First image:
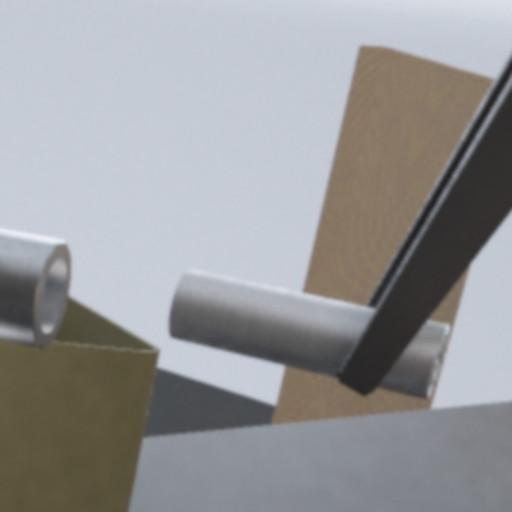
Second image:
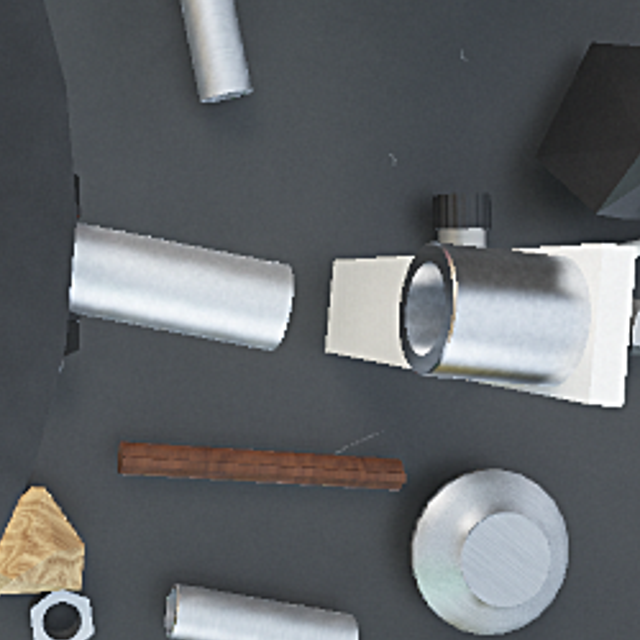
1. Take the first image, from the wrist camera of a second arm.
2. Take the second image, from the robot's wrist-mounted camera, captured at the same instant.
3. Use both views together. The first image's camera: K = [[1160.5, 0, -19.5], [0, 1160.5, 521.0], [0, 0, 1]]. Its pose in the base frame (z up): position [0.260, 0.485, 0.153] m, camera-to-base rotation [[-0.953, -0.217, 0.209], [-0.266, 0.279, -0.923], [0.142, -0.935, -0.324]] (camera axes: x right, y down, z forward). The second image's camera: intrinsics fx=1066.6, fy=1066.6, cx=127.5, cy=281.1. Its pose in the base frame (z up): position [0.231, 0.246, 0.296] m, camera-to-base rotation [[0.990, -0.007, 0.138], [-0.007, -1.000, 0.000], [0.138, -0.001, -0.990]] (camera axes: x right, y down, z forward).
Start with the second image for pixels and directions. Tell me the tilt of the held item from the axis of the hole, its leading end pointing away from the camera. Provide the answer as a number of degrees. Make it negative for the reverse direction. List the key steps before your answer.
If it were straight, the held item would be seen about 74° from end-on
It's seen about 75° from end-on
Its rear end leans 75 - 74 = 1° away from the camera, so its leading end points towards the camera
=> -1
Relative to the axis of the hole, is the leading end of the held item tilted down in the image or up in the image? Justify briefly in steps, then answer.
Leading end at (278, 307)
30 mm back along its center line: (102, 272)
If it were straight, that would be at (100, 290)
The difference has a component of 17.9 px up in the image
At about 6.16 px/mm, that's 17.9 / 6.16 = 2.9 mm
Its rear end leans asin(2.9 / 30) = 6° that way, so its leading end points down in the image
=> Down
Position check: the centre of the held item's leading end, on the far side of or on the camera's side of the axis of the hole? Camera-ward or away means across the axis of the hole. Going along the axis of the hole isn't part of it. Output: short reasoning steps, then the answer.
The second image: leading end at (278, 307), hole at (424, 308)
The first image: leading end at (181, 304), hole at (53, 295)
Let g be the gap along the axis, d the offset away from the second image's camera, and s the offset downward in the second image
s ≈ 2.3 mm
In the second image it looks 23.2 mm out along the axis: 0.92 g + 0.4 d = 23.2
In the first image it looks -3.4 mm across the axis (down is positive): 0.99 d - 0.13 s = -3.4
Solving: g = 26.6 mm, d = -3.1 mm
=> Camera's side
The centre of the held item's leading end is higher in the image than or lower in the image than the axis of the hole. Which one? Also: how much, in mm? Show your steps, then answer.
Leading end at (278, 307), hole at (424, 308)
Gap along the axis ≈ 26.6 mm
Pushed straight in, it lands at (430, 322)
Its miss has a component of 13.3 px down in the image
Scale that way ≈ 5.85 px/mm
Offset = 13.3 / 5.85 = 2.3 mm
=> Lower, 2.3 mm
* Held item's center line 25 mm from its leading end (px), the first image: (300, 331)
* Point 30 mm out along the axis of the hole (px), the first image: (192, 323)
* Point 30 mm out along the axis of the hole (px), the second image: (255, 291)
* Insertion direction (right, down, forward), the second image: [0.99, 0.10, 0.14]
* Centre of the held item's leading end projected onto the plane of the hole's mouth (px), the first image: (59, 280)
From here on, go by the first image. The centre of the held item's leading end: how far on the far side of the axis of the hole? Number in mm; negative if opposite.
1.9
